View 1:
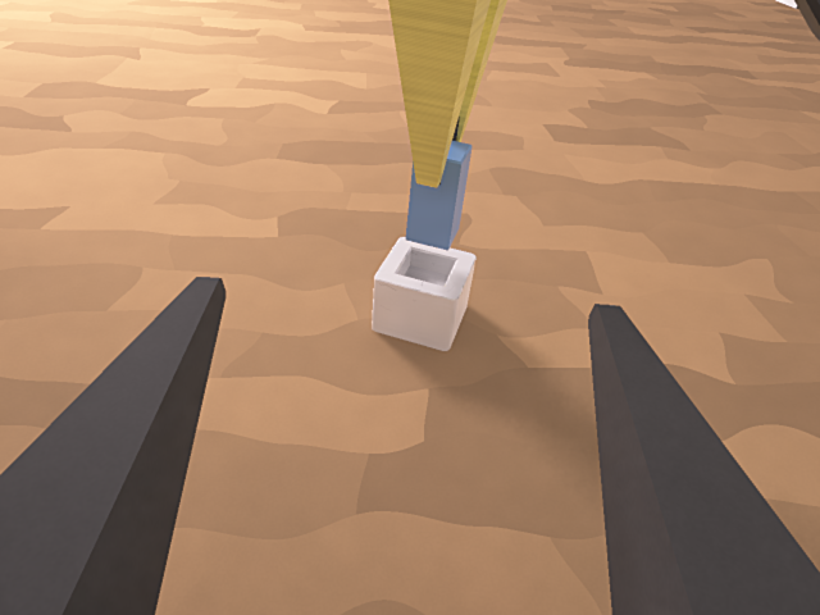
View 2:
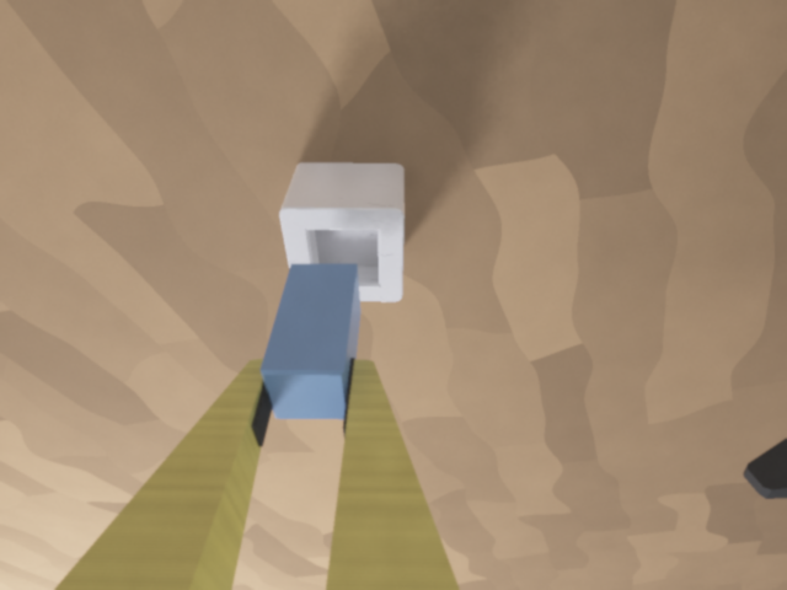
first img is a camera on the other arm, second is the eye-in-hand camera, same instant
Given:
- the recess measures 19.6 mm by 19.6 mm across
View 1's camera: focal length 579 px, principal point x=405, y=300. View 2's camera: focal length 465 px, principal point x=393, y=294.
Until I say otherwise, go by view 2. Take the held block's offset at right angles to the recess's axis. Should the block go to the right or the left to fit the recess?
It should go to the right.

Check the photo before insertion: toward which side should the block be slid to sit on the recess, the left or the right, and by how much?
The right, 3.5 mm

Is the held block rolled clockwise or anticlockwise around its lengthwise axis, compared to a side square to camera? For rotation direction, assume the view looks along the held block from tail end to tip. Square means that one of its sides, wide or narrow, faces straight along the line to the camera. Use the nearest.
Anticlockwise

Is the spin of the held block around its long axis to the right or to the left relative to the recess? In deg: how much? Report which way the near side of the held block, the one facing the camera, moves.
Left, 1 degree
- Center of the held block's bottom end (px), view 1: x=432, y=235
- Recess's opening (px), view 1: x=427, y=265
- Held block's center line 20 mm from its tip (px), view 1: x=438, y=190
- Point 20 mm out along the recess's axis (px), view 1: x=432, y=223
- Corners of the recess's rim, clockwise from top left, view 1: x=411, y=247, x=456, y=259, x=443, y=285, x=396, y=272
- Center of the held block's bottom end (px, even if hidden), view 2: x=327, y=286
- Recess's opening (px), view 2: x=345, y=259
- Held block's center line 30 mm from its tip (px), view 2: x=311, y=373
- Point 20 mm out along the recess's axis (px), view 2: x=337, y=305
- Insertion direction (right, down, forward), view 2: [0.02, -0.67, 0.75]
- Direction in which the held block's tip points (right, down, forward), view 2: [0.02, -0.67, 0.75]
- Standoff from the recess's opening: 12.4 mm
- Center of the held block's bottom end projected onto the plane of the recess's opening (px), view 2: x=333, y=259
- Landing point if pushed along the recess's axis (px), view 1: x=429, y=261

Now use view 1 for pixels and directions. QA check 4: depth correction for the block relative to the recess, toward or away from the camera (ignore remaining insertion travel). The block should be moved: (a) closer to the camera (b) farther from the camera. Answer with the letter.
a

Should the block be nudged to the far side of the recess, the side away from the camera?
No
